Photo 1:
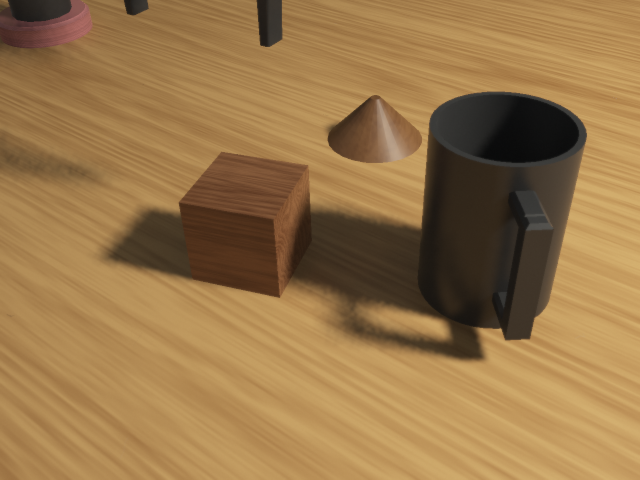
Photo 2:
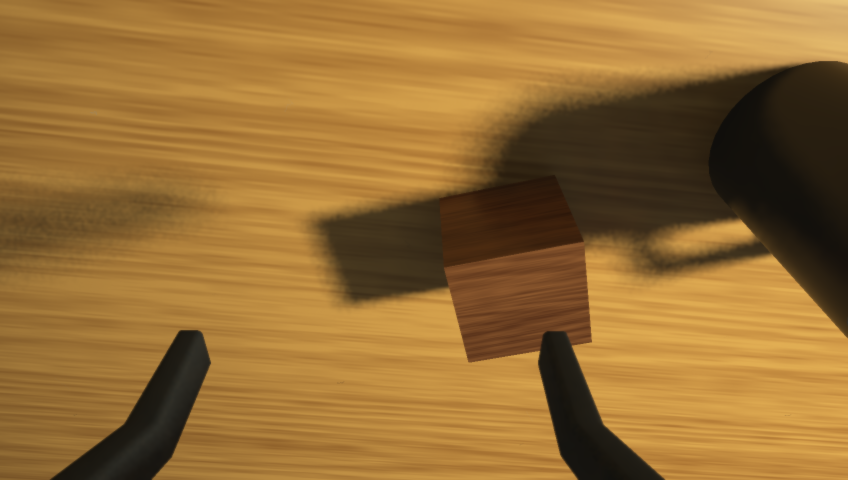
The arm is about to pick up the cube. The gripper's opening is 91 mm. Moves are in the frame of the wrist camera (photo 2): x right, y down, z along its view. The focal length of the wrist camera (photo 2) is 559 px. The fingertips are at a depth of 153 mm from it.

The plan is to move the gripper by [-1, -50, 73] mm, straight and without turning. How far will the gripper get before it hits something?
All the way
